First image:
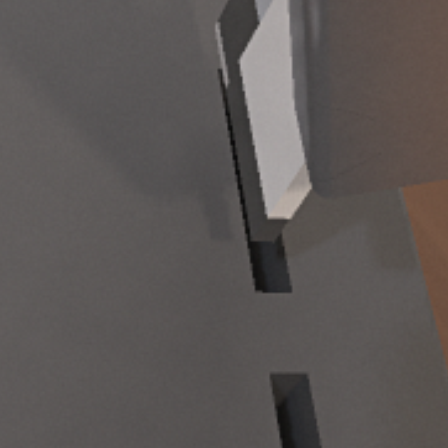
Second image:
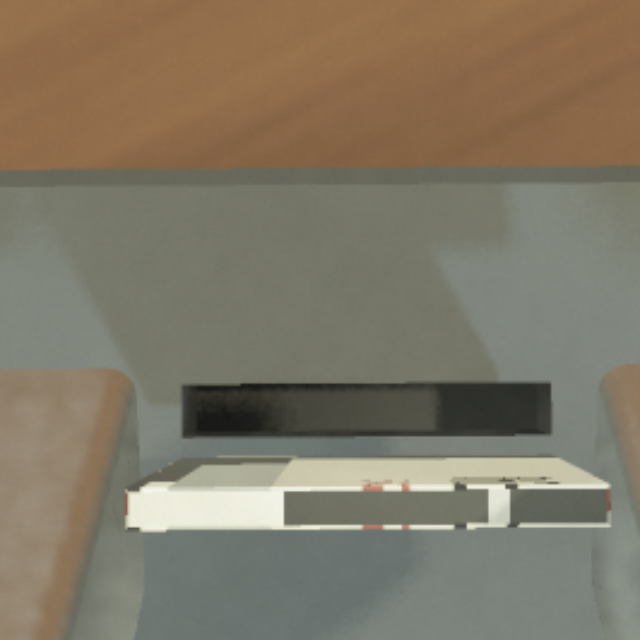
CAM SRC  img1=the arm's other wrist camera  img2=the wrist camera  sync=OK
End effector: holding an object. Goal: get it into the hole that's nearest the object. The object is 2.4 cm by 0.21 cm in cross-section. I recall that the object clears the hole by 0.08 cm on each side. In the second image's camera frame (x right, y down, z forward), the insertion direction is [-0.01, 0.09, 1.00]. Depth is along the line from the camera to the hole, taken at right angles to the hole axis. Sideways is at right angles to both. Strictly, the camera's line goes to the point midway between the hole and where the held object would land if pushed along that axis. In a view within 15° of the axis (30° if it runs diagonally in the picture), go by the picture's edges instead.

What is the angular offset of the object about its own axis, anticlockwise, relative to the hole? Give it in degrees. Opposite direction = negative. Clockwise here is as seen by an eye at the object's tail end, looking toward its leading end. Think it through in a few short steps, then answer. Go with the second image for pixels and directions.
Across its leading end, its midline runs from [183, 473] to [551, 470]
Matched to the hole, that would run from [183, 473] to [551, 470]
So it's rolled about 0°
=> 0
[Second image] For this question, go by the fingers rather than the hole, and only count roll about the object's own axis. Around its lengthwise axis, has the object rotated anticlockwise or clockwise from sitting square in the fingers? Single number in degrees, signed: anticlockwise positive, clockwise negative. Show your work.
Across its leading end, its midline runs from [183, 473] to [551, 470]
Square in the fingers, that would run from [183, 473] to [551, 470]
So it's rolled about 0°
=> 0
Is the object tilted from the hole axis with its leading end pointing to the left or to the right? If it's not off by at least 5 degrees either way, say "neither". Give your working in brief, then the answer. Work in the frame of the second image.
Leading end at [367, 472]
30 mm back along its center line: [368, 504]
If it were straight, that would be at [368, 504]
The difference has a component of 0.0 px to the left
At about 19.87 px/mm, that's 0.0 / 19.87 = 0.0 mm
Its tail end leans asin(0.0 / 30) = 0° that way
=> neither
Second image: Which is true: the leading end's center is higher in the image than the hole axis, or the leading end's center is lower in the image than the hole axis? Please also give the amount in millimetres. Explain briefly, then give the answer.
Leading end at [367, 472], hole at [366, 409]
Gap along the axis ≈ 7.6 mm
Pushed straight in, it lands at [367, 466]
Its miss has a component of 56.2 px toward the bottom of the picture
Scale that way ≈ 14.54 px/mm
Offset = 56.2 / 14.54 = 3.9 mm
=> 3.9 mm lower
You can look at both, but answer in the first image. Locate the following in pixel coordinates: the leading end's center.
[242, 129]
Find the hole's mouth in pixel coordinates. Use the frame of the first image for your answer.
[253, 175]
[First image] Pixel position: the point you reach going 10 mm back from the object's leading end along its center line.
[280, 65]
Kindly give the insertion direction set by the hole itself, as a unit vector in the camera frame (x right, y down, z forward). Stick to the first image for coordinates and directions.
[-0.40, 0.61, 0.68]
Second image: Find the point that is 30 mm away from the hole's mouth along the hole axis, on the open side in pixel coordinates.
[366, 423]
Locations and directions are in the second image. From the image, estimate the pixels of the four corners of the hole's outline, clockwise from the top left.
[181, 384], [551, 381], [552, 435], [181, 438]
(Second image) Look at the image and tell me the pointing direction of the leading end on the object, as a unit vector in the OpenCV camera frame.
[-0.01, 0.09, 1.00]
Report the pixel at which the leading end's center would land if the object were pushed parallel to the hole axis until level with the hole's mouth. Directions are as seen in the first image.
[216, 173]
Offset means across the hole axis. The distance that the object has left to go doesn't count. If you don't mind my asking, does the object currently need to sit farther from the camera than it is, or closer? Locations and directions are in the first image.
farther
